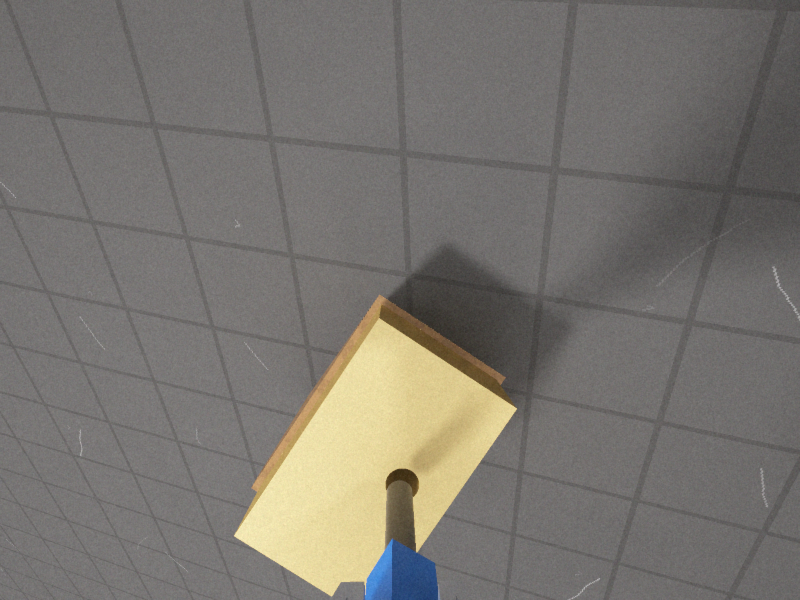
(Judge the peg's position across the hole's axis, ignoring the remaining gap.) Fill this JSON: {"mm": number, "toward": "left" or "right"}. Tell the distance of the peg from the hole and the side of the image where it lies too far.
{"mm": 0.6, "toward": "left"}
